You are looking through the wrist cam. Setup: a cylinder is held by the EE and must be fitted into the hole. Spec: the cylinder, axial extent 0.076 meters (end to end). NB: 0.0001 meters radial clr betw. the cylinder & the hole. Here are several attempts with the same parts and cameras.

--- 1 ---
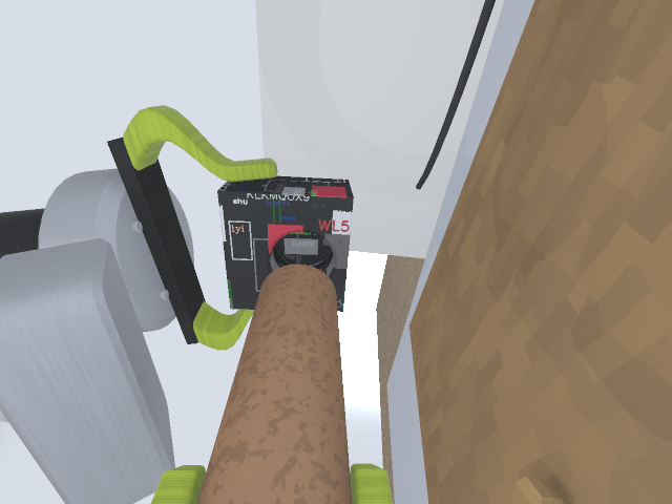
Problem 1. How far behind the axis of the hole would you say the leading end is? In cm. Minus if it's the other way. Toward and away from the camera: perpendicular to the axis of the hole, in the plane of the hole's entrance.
0.00
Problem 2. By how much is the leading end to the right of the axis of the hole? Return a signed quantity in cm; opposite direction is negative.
0.00
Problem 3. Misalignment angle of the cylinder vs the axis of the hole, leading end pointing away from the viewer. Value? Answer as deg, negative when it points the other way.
0
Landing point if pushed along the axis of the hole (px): [302, 262]
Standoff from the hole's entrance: 2.35 cm

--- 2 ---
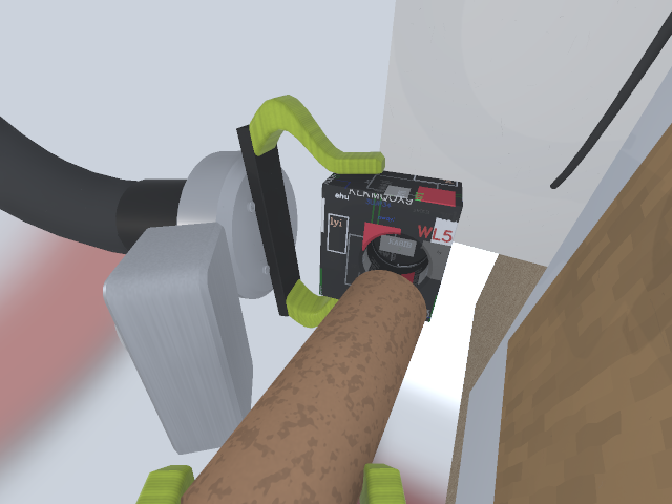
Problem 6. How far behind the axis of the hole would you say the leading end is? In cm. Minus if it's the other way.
-0.16
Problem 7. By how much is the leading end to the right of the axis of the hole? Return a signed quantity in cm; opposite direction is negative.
0.16
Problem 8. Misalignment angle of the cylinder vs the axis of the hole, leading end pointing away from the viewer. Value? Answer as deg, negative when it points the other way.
2
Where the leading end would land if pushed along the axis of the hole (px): [398, 263]
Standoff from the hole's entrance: 2.53 cm

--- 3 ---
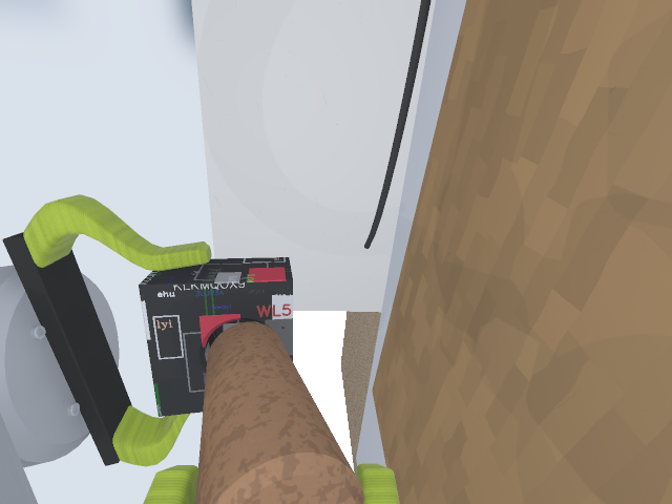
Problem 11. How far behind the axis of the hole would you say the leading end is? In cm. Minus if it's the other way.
-0.21
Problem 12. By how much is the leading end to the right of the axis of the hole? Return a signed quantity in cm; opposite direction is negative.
0.19
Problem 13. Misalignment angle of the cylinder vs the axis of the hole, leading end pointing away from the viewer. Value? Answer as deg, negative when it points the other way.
14
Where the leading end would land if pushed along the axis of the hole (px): [247, 349]
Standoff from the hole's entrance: 0.47 cm

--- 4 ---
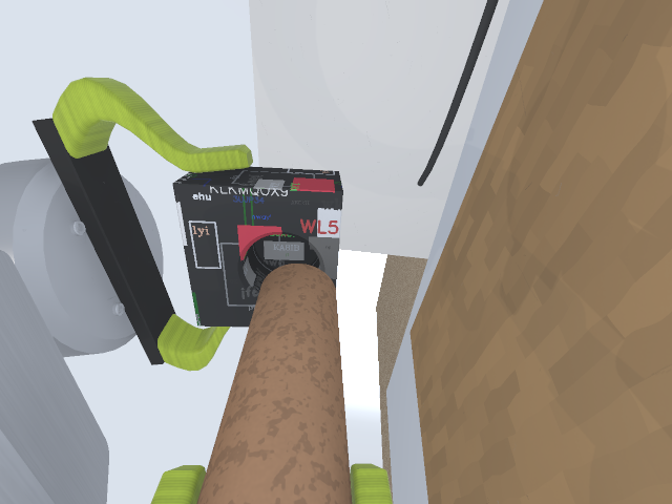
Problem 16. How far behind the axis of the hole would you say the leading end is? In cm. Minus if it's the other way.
0.75
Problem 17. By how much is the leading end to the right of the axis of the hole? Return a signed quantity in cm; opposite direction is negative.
0.72
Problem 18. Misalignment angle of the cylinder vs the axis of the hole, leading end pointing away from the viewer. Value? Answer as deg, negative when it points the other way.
0
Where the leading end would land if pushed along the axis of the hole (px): [298, 291]
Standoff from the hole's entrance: 0.12 cm

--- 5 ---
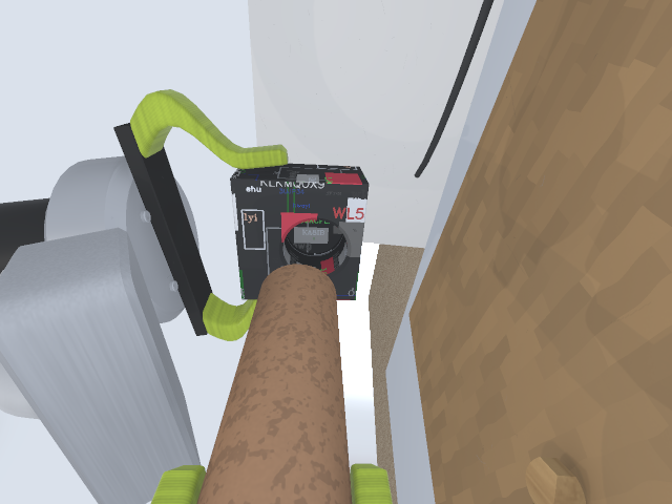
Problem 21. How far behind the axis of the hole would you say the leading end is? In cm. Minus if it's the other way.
0.46
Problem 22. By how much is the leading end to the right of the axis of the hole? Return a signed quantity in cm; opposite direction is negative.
-0.64
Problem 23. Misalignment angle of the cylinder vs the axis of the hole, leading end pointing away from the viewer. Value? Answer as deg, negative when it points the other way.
2
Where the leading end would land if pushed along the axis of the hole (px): [300, 260]
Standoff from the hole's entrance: 2.39 cm

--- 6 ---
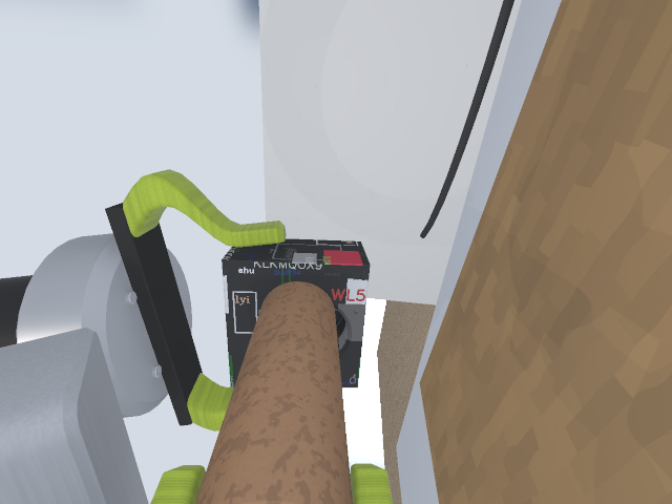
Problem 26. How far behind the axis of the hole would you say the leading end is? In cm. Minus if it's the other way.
-0.97
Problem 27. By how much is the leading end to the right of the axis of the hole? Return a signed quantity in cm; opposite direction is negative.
-0.59
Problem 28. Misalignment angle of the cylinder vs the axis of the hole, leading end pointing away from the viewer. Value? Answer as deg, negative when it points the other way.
0
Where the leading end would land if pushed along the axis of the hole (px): [298, 312]
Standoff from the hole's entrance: 0.02 cm

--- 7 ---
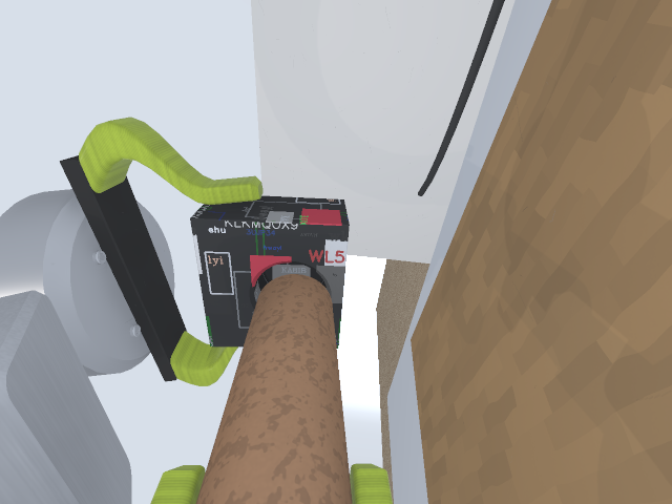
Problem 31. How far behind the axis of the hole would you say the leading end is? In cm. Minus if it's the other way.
0.13
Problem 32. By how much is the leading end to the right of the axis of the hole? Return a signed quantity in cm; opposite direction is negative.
0.20
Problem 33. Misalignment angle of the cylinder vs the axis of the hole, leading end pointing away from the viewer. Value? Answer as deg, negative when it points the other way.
5
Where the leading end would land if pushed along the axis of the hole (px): [295, 300]
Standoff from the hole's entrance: 0.27 cm

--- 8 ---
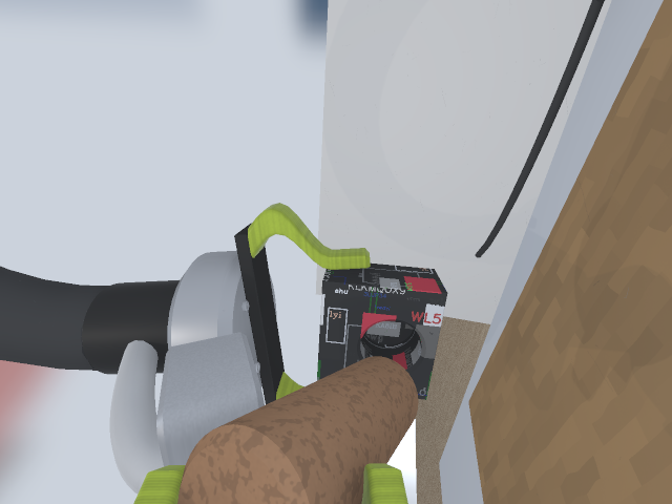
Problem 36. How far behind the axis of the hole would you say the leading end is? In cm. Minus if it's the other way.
-0.12
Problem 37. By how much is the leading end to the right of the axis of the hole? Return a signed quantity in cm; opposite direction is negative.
-0.55
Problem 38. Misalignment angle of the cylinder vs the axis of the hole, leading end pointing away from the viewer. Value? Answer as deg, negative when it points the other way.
29
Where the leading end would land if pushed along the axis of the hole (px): [378, 347]
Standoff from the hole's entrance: 2.79 cm
